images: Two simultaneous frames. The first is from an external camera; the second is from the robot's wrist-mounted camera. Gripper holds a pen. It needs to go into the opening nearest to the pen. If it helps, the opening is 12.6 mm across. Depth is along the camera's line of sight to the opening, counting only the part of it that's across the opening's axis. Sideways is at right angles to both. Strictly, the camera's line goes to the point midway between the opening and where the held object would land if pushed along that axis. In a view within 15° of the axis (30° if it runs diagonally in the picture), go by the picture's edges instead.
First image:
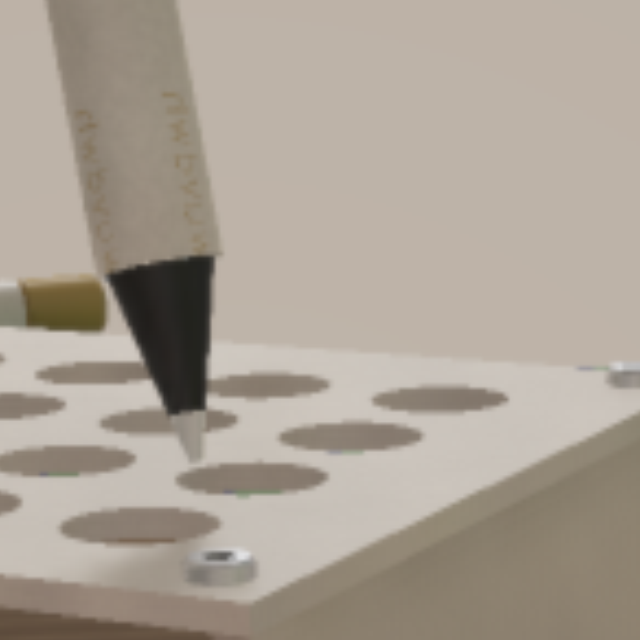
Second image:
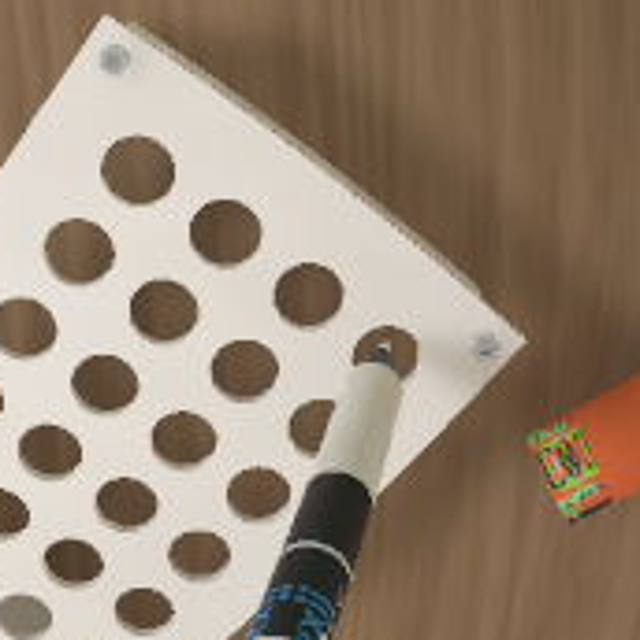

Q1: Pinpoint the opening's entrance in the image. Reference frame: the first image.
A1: (139, 525)
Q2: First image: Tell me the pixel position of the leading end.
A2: (196, 461)
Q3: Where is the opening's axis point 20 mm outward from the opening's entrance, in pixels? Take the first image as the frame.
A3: (131, 263)
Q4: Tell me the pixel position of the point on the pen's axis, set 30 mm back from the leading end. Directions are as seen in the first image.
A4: (124, 70)
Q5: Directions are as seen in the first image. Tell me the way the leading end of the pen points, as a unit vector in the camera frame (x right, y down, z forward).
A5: [0.18, 0.98, 0.09]
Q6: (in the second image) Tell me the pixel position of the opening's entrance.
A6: (386, 359)
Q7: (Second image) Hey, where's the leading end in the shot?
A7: (386, 344)
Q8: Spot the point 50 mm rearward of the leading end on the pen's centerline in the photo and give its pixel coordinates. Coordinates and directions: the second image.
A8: (331, 522)
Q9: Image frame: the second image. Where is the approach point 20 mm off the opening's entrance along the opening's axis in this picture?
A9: (401, 409)
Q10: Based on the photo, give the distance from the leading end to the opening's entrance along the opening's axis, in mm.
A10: 5 mm
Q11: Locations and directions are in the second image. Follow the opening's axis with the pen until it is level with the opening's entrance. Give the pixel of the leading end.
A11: (383, 334)
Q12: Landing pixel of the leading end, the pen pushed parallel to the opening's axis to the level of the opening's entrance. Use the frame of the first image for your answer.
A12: (197, 519)
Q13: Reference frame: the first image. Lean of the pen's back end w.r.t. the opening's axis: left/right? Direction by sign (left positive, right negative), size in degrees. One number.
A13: 9
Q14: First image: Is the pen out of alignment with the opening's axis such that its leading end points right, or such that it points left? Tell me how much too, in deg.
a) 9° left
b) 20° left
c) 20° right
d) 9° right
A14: d
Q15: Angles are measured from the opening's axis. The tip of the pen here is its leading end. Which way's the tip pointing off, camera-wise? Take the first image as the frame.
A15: Toward the camera.
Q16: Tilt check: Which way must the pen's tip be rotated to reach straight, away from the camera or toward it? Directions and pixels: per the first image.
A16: The tip must be rotated 14° away from the camera.
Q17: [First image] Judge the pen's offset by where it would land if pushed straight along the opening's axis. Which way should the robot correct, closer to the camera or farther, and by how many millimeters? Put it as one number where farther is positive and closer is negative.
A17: -1 mm
